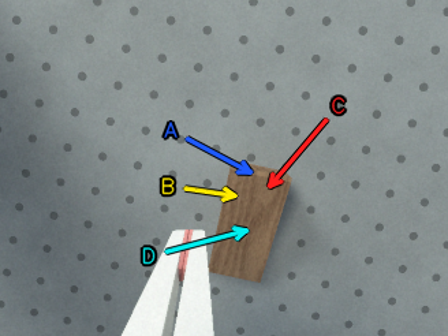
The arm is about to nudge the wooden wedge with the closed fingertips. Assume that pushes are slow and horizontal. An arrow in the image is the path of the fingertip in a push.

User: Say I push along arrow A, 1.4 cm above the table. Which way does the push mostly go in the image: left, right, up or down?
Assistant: right

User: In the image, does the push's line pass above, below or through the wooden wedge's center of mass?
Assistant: Above it

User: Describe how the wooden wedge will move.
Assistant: It slides, and turns clockwise by about 25° (seen from above).
